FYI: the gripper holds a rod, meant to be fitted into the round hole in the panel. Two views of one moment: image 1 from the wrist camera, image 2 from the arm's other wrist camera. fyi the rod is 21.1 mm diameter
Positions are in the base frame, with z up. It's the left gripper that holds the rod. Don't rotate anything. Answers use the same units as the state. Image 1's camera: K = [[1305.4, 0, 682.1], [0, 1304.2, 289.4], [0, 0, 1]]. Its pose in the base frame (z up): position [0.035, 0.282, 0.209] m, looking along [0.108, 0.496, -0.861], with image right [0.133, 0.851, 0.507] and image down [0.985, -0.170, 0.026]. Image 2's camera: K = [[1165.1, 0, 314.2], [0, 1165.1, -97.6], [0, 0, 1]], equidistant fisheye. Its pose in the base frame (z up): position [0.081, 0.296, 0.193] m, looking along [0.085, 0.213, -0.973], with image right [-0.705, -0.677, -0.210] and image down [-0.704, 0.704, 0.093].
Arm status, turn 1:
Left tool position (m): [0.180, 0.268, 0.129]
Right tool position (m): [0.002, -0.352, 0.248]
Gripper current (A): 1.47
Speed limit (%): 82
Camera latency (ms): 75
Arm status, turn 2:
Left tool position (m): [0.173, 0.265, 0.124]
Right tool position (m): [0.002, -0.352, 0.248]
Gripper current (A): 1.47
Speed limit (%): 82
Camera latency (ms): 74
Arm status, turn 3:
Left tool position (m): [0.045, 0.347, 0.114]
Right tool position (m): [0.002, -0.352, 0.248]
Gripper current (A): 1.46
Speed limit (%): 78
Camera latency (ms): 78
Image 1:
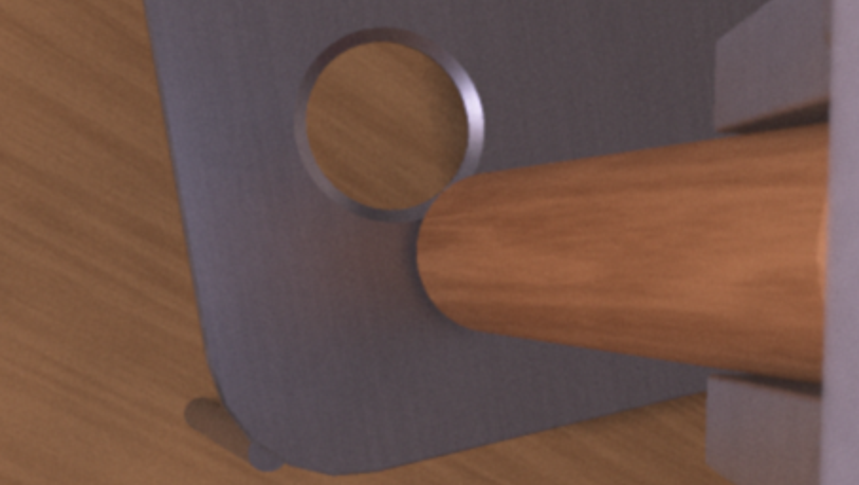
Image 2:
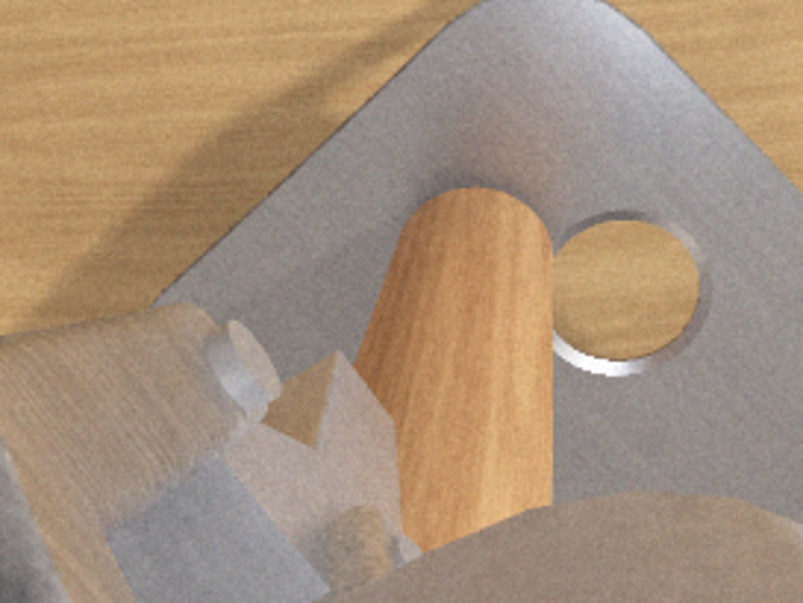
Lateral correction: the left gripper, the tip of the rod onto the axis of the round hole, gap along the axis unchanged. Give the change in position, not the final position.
[-0.018, -0.010, 0.000]

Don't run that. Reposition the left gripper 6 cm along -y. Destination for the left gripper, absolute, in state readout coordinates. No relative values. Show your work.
Now at [0.045, 0.347, 0.114]
Move by [0.000, -0.060, 0.000]
x: 0.045 + 0.000 = 0.045
y: 0.347 - 0.060 = 0.287
z: 0.114 + 0.000 = 0.114
Answer: [0.045, 0.287, 0.114]
